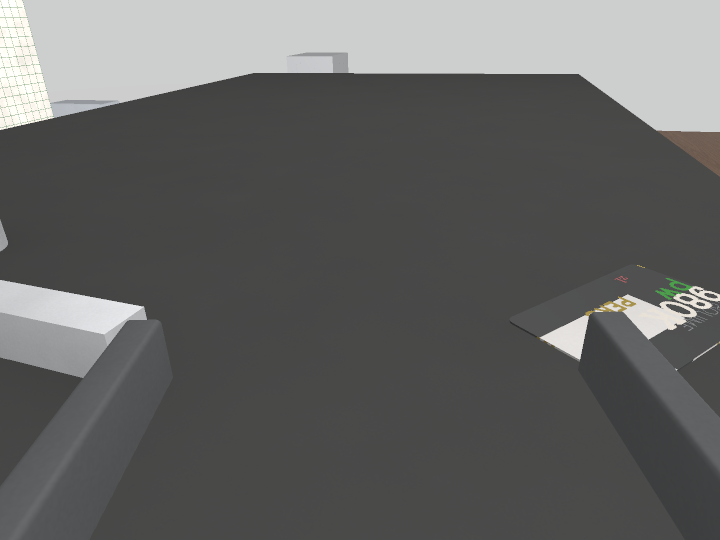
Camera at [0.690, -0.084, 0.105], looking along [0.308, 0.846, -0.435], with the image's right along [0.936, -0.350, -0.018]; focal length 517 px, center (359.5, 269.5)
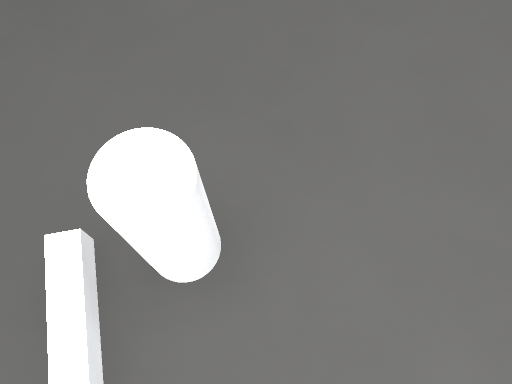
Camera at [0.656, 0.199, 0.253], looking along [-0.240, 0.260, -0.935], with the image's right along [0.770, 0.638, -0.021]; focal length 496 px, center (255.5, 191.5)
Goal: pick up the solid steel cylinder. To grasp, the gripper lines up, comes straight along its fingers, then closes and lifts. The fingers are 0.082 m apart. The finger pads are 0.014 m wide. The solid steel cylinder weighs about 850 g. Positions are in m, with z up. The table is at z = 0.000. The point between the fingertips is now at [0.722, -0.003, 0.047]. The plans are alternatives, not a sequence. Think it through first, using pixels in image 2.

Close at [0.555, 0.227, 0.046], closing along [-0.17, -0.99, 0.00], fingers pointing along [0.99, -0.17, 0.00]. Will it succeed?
Open fingertips: [55, 233] and [202, 122]
Their height above the table: 0.046 m
Way in: clear.
Between the pads: nothing. They close 0.008 m short of it.
Answer: No.

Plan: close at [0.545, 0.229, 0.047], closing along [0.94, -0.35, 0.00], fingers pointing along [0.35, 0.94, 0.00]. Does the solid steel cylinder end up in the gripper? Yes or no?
Open fingertips: [84, 92] and [159, 233]
Their height above the table: 0.047 m
Way in: a finger hits the solid steel cylinder at [133, 245].
Answer: No

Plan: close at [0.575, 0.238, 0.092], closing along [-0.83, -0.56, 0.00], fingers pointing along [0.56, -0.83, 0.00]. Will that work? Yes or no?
Open fingertips: [50, 128] and [272, 146]
Their height above the table: 0.092 m
Way in: clear.
The fingers overlap it by 0.002 m from their tips.
They only catch its edge, so the first finger pushes it aside.
Answer: No

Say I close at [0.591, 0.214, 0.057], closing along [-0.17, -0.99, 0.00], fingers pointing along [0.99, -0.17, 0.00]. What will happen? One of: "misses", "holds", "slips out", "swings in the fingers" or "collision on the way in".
Open fingertips: [84, 307] and [243, 179]
Their height above the table: 0.057 m
Way in: clear.
The fingers overlap it by 0.030 m from their tips.
Width at the pads: 0.037 m
Once gripped, the pads press on it head-on.
Weight: about 850 g
Center of mass: [167, 218]
The pads can hold that.
Answer: holds
